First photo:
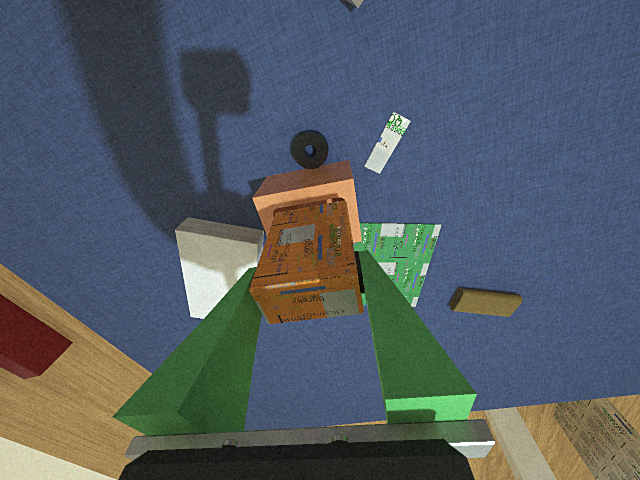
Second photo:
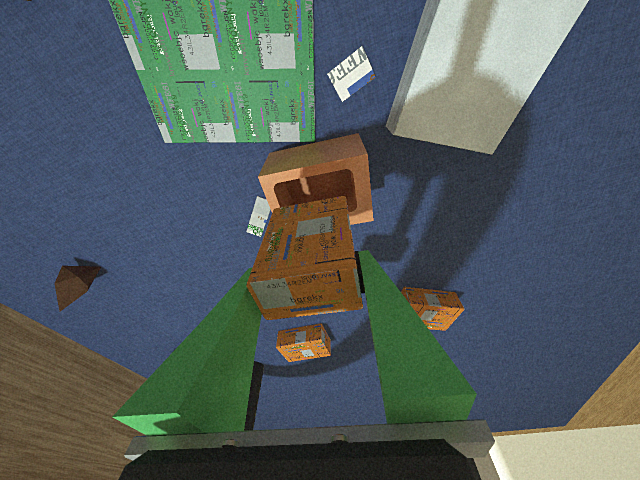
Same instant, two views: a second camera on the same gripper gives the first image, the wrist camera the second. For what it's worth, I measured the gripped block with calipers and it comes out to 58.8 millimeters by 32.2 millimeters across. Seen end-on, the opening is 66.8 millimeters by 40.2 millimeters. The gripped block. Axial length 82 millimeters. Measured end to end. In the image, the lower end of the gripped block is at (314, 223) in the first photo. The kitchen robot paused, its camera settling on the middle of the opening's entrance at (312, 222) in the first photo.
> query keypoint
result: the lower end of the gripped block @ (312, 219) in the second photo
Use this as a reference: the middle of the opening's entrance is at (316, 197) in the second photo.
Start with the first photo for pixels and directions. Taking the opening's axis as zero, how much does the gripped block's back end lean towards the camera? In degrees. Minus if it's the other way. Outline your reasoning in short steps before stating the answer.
If it were straight, the gripped block would be seen about 29° from end-on
It's seen about 32° from end-on
Its back end leans 32 - 29 = 3° away from the camera, so its leading end points towards the camera
=> -3
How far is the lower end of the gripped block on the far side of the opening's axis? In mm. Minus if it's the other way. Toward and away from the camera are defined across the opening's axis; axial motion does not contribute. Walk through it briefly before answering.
The first photo: leading end at (314, 223), opening at (312, 222)
The second photo: leading end at (312, 219), opening at (316, 197)
Let g be the gap along the axis, d the offset away from the first photo's camera, and s the offset to the right in the first photo
s ≈ 1.5 mm
In the first photo it looks 0.4 mm out along the axis: 0.49 g + 0.87 d - 0.01 s = 0.4
In the second photo it looks 17.5 mm out along the axis: 0.47 g - 0.88 d - 0.08 s = 17.5
Solving: g = 18.7 mm, d = -10.0 mm
=> -10.0
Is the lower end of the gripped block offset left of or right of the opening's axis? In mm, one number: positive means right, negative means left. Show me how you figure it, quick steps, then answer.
Leading end at (314, 223), opening at (312, 222)
Gap along the axis ≈ 18.7 mm
Pushed straight in, it lands at (315, 213)
Its miss has a component of 1.7 px right
Scale that way ≈ 1.1 px/mm
Offset = 1.7 / 1.1 = 1.5 mm
=> +1.5
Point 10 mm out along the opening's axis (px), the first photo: (311, 228)
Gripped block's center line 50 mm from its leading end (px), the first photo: (311, 263)
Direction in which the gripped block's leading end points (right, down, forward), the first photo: [0.02, -0.59, 0.81]
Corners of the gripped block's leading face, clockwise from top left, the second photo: (272, 208), (345, 195), (351, 229), (284, 240)
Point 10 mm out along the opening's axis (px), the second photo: (316, 203)
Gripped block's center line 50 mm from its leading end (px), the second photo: (309, 258)
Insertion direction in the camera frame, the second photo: [0.00, -0.63, 0.78]
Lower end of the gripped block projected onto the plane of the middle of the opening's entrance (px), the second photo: (313, 207)
